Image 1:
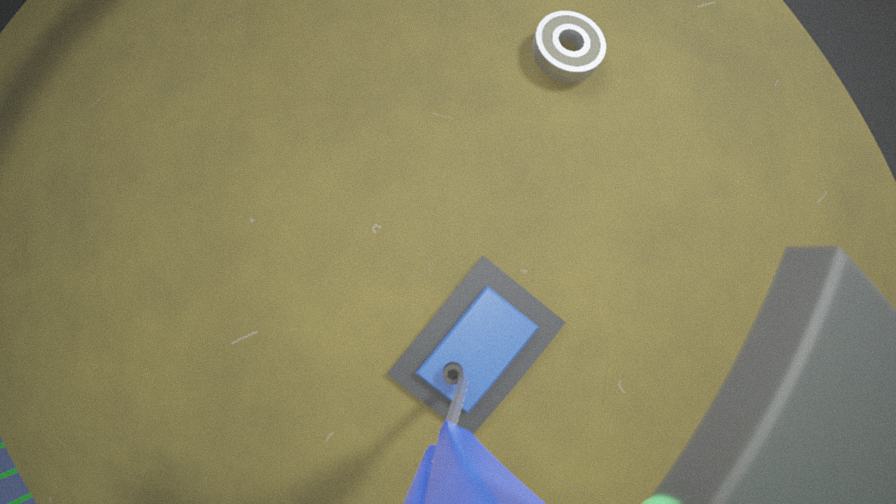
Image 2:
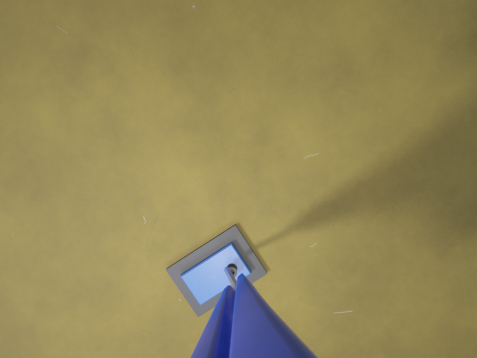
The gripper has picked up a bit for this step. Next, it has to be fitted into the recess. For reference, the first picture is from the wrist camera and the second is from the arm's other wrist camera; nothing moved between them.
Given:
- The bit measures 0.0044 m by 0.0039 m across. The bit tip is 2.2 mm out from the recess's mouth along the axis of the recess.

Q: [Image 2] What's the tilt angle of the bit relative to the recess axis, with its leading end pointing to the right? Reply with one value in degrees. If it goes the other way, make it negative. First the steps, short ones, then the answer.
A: Leading end at [226, 269]
30 mm back along its center line: [234, 282]
If it were straight, that would be at [224, 291]
The difference has a component of 9.2 px to the right
At about 1.65 px/mm, that's 9.2 / 1.65 = 5.6 mm
Its back end leans asin(5.6 / 30) = 11° that way, so its leading end points to the left
Answer: -11
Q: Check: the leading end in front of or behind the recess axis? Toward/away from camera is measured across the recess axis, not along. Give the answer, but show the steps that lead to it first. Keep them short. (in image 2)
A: Image 2: leading end at [226, 269], recess at [231, 272]
Image 1: leading end at [463, 380], recess at [452, 374]
Let g be the gap along the axis, d the offset away from image 2's camera, and s the offset to the right in image 2
s ≈ -3.8 mm
In image 2 it looks -1.9 mm out along the axis: 0.43 g + 0.9 d + 0.02 s = -1.9
In image 1 it looks 2.4 mm out along the axis: 0.21 g - 0.95 d + 0.23 s = 2.4
Solving: g = 2.0 mm, d = -3.0 mm
Answer: in front
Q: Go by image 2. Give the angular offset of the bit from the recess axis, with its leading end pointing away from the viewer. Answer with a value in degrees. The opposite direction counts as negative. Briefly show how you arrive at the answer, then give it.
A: Leading end at [226, 269]
30 mm back along its center line: [234, 282]
If it were straight, that would be at [224, 291]
The difference has a component of 8.7 px toward the viewer
At about 1.6 px/mm, that's 8.7 / 1.6 = 5.4 mm
Its back end leans asin(5.4 / 30) = 10° that way, so its leading end points away from the viewer
Answer: +10
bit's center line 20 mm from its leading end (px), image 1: [456, 404]
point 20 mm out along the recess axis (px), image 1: [452, 386]
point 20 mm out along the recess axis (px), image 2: [230, 286]
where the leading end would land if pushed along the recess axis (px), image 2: [226, 268]
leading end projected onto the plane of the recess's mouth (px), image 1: [463, 379]
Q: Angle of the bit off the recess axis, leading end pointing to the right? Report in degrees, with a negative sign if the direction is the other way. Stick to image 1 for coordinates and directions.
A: +8
